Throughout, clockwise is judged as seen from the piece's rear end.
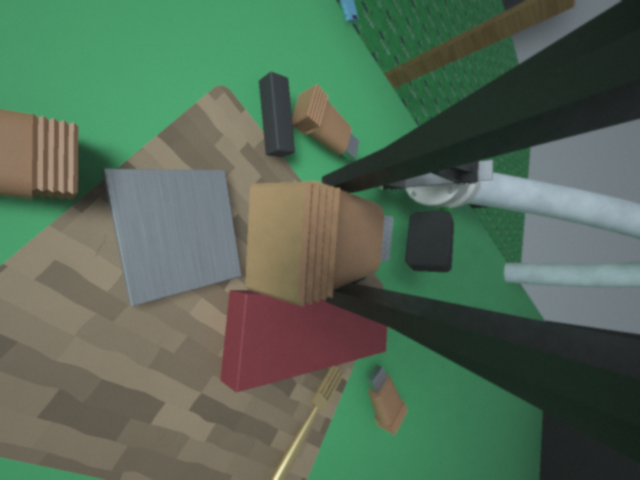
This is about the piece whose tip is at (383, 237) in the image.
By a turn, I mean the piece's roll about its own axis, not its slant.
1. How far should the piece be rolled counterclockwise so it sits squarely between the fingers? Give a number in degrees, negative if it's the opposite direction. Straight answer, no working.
6.8
